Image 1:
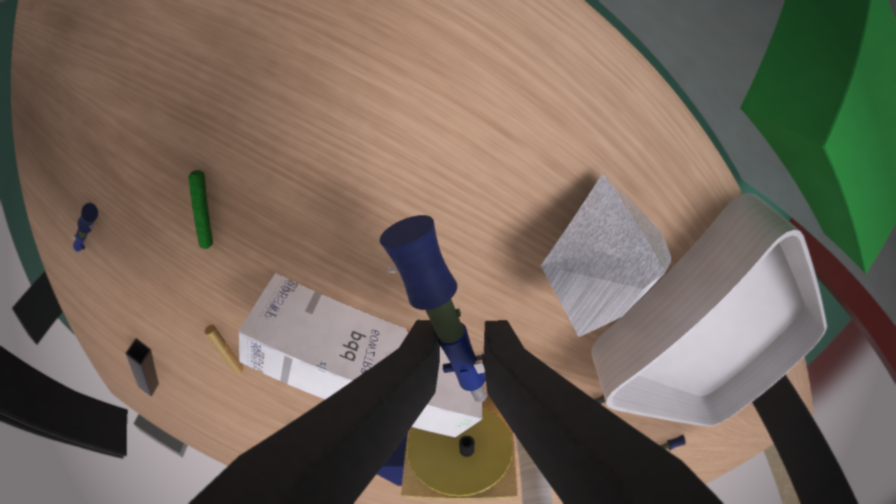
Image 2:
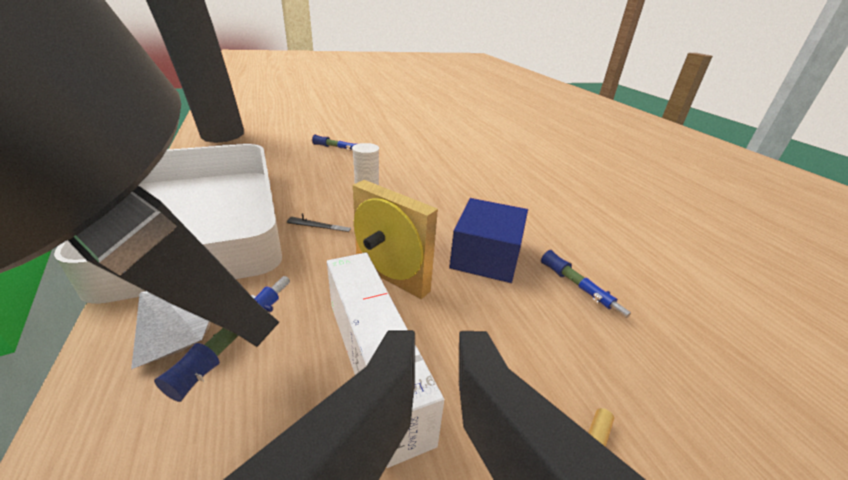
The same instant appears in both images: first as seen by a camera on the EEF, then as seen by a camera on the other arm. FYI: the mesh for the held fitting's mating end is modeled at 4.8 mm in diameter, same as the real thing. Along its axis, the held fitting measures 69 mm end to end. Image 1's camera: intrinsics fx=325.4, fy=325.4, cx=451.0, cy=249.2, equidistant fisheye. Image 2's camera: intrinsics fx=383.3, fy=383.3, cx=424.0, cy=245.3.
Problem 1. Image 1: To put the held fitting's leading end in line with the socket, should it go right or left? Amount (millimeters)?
5.2 mm left
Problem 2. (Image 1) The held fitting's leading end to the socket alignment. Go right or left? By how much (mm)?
5.2 mm left
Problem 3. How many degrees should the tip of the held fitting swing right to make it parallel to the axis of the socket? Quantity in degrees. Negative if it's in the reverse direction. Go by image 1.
-15
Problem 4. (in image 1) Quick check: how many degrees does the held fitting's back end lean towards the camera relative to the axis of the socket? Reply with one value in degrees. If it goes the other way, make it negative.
-1
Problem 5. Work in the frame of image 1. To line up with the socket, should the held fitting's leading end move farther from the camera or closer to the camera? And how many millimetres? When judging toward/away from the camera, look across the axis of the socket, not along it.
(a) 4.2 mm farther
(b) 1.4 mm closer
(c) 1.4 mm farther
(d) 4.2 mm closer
a
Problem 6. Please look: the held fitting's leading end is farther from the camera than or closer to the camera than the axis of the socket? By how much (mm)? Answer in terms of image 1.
4.2 mm closer
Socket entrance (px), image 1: (466, 442)
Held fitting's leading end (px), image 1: (480, 396)
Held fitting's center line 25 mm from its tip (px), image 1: (461, 355)
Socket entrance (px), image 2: (367, 244)
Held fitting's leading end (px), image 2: (286, 279)
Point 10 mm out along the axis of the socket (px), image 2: (355, 251)
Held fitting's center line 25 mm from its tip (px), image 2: (251, 312)
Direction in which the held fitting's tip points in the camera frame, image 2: [0.37, -0.53, 0.76]
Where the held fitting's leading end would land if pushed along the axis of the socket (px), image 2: (360, 235)
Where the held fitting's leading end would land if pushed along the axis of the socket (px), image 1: (477, 449)
